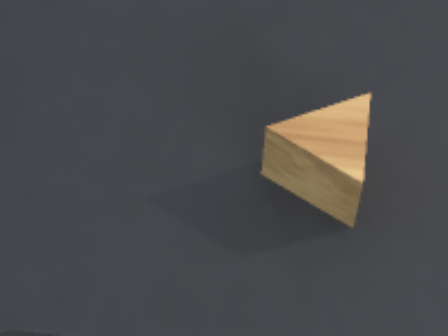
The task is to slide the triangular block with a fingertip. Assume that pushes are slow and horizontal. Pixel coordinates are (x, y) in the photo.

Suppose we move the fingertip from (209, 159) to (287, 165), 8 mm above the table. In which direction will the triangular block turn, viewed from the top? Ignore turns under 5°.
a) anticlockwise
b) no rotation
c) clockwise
b
